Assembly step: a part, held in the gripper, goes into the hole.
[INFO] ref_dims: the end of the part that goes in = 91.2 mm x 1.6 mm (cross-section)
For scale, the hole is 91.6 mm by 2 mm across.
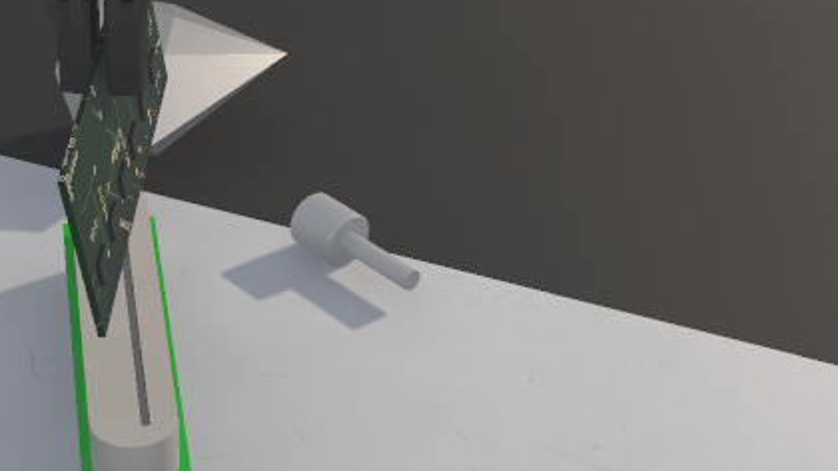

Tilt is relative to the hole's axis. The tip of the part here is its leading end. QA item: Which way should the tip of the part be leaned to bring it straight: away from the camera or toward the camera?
The tip should be leaned 5° toward the camera.

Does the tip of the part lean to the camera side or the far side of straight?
It leans to the far side, by 5°.

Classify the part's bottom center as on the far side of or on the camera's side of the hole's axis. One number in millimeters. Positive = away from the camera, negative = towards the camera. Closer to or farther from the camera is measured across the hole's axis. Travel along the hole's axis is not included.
0

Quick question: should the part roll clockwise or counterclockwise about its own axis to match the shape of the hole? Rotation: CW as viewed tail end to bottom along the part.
Counterclockwise

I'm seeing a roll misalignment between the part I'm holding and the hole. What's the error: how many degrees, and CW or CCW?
13° CW

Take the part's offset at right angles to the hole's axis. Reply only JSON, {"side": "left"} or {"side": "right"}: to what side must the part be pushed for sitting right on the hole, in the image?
{"side": "left"}

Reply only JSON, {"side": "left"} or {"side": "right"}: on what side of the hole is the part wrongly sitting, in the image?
{"side": "right"}

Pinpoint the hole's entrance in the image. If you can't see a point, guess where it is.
(131, 302)

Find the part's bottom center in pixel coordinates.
(135, 198)

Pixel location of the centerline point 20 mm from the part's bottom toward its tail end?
(118, 125)

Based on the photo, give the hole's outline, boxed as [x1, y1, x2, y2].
[114, 201, 149, 420]

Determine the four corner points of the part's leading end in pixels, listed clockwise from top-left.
(160, 84), (166, 83), (107, 330), (100, 330)

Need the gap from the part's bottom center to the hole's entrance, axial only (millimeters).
28

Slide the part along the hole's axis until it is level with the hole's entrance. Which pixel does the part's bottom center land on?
(140, 302)

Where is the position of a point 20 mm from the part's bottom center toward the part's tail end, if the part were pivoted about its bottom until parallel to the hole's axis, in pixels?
(132, 119)

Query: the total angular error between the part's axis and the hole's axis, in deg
10
